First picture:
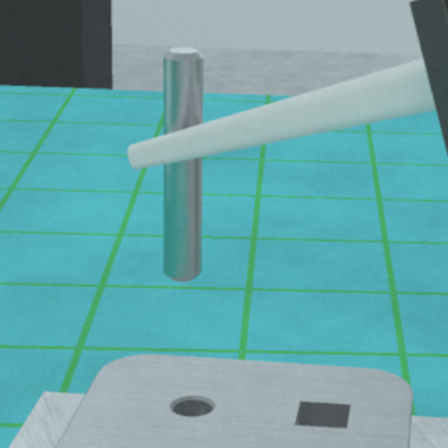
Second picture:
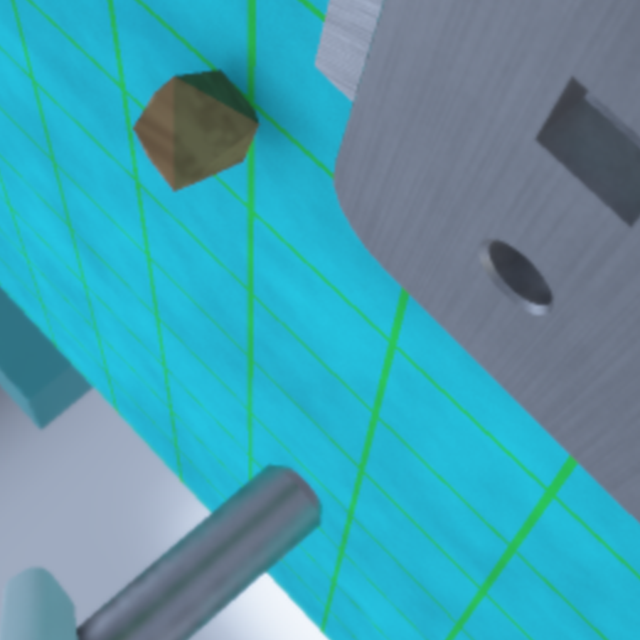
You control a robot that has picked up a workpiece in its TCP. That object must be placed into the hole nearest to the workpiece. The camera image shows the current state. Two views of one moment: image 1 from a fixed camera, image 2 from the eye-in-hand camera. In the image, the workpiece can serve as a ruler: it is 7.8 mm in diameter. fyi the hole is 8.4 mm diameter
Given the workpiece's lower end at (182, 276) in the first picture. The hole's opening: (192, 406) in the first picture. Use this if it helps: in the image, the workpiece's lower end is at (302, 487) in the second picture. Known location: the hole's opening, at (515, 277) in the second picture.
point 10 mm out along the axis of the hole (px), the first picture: (192, 363)
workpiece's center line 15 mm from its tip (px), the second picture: (188, 585)
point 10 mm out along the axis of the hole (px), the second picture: (443, 338)
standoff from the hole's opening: 30.5 mm
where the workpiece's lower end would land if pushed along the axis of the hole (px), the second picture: (523, 296)
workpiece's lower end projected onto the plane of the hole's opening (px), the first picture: (182, 409)

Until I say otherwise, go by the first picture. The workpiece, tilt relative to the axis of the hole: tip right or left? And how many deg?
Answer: 0.0 degrees

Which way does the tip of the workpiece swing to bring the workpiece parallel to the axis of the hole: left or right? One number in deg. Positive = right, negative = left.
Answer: 0.0

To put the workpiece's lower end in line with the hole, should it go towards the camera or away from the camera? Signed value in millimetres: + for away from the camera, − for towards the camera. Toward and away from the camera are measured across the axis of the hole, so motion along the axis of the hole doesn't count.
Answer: 1.4

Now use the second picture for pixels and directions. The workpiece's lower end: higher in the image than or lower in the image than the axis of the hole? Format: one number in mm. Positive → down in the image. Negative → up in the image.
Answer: 2.0

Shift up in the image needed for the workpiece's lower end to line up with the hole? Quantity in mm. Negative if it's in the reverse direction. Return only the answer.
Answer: 2.0
